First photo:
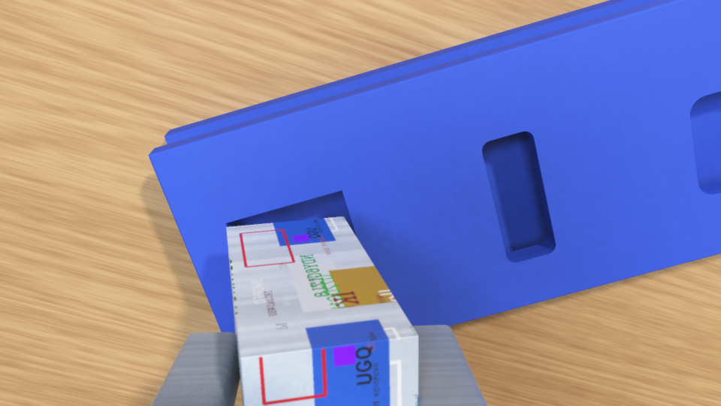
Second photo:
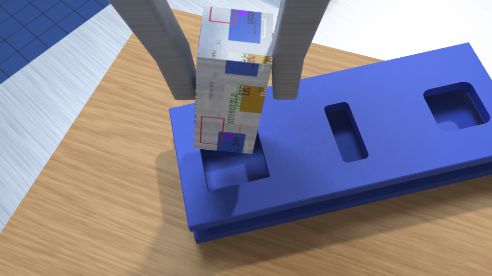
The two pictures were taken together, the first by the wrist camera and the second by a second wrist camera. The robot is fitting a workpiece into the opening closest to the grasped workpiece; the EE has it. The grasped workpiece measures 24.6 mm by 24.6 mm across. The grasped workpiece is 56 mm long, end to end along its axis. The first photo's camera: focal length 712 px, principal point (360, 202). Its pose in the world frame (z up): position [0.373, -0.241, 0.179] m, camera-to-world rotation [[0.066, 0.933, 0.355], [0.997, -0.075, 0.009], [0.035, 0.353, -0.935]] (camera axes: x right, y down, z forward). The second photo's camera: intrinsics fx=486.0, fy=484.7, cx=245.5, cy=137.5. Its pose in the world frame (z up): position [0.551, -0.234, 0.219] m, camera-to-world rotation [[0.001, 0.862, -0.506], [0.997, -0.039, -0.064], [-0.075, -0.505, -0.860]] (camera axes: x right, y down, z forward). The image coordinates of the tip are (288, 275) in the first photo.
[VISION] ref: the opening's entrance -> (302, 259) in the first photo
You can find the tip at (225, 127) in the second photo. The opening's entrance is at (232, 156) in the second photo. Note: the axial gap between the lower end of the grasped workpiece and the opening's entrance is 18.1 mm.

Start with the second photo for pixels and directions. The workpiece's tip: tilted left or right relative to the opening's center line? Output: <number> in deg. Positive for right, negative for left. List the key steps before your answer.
Tip at (225, 127)
50 mm back along its center line: (235, 45)
If it were straight, that would be at (208, 51)
The difference has a component of 27.1 px right
At about 2.89 px/mm, that's 27.1 / 2.89 = 9.4 mm
Its tail end leans asin(9.4 / 50) = 11° that way, so its tip points left
Answer: -11

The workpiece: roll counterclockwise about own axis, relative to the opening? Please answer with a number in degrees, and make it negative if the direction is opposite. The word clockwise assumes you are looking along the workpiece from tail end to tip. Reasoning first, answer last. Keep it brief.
Across its tip, its midline runs from (196, 124) to (253, 130)
Matched to the opening, that would run from (196, 130) to (252, 124)
So it's rolled about 15° clockwise
Answer: -15

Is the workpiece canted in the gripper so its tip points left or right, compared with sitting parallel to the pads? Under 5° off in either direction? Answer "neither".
Left

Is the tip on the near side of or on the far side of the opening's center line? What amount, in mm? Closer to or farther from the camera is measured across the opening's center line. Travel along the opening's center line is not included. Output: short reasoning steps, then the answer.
The second photo: tip at (225, 127), opening at (232, 156)
The first photo: tip at (288, 275), opening at (302, 259)
Let g be the gap along the axis, d the offset away from the second photo's camera, and s the offset to the right in the second photo
s ≈ -0.6 mm
In the second photo it looks 13.2 mm out along the axis: 0.48 g + 0.88 d = 13.2
In the first photo it looks 3.7 mm out along the axis: 0.43 g - 0.84 d - 0.33 s = 3.7
Solving: g = 18.1 mm, d = 5.1 mm
Answer: Far side, 5.1 mm

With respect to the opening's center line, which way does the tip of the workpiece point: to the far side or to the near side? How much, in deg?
Near side, 1°

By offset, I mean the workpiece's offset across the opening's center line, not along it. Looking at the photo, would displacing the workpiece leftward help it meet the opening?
No

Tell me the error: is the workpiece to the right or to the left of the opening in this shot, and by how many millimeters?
To the left, 0.6 millimeters

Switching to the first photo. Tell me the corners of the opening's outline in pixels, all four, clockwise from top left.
(225, 223), (342, 190), (375, 294), (264, 324)

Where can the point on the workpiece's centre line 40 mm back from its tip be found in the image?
(317, 369)

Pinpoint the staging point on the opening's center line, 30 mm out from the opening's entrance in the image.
(296, 323)

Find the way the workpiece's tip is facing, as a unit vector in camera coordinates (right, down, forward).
[-0.21, -0.28, 0.94]

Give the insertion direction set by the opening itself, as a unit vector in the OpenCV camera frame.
[-0.04, -0.35, 0.93]

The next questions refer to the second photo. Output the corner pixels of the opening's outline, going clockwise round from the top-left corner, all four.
(197, 137), (256, 124), (270, 176), (207, 191)

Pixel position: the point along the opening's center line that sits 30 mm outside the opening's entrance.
(225, 122)

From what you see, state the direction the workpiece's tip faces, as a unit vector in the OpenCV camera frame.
[-0.11, 0.55, 0.83]

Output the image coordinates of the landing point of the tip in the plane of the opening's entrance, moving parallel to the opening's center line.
(229, 147)

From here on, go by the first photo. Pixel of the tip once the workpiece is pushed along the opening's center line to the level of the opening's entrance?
(293, 241)

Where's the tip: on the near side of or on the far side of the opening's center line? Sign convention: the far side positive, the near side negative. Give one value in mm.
-4.5

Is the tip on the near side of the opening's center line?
Yes
